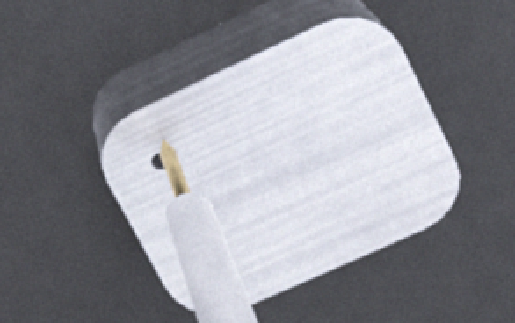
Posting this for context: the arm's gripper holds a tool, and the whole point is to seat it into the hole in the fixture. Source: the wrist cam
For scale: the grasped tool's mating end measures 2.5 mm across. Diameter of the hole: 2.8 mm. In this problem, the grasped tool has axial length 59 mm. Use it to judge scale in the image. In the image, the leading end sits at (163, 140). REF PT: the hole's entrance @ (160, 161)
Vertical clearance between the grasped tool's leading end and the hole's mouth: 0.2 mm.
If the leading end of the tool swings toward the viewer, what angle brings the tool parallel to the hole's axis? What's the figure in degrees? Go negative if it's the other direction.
-5.3

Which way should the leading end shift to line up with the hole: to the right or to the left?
Left

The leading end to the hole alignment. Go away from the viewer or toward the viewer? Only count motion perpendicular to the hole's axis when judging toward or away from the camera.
Away

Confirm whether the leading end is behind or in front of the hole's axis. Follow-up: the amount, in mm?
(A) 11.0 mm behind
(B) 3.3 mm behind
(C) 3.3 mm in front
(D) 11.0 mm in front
C
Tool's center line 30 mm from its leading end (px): (208, 267)
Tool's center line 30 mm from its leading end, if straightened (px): (200, 249)
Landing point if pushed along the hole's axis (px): (163, 139)
